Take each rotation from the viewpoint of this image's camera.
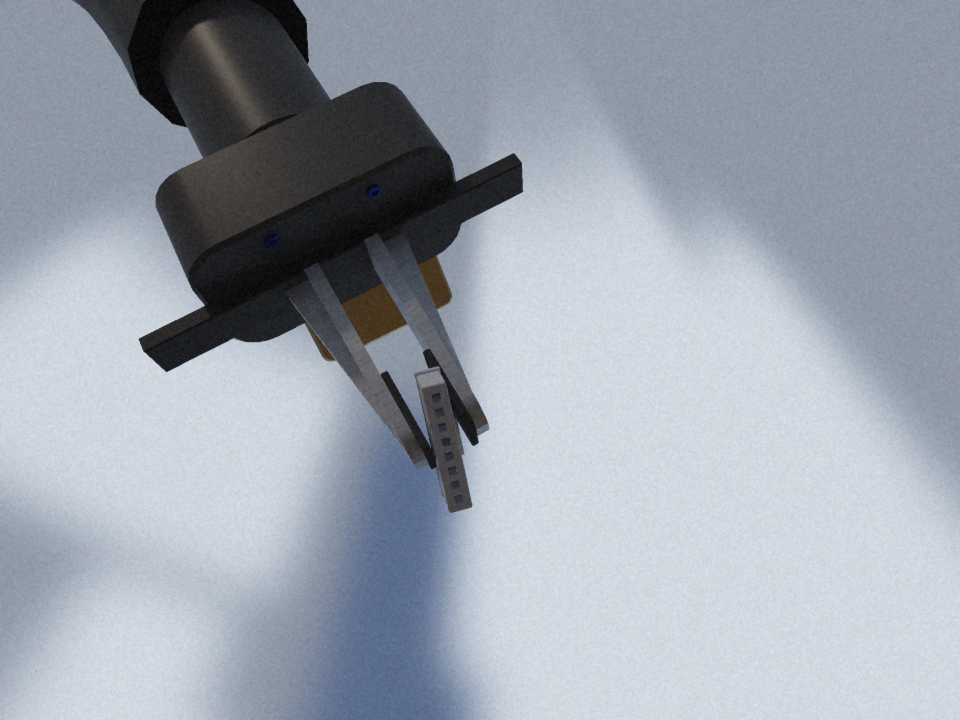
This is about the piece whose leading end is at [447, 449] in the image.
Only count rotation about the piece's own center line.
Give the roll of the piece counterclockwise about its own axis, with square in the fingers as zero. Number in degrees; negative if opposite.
-14
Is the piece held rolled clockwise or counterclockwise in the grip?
clockwise
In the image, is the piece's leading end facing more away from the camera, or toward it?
toward
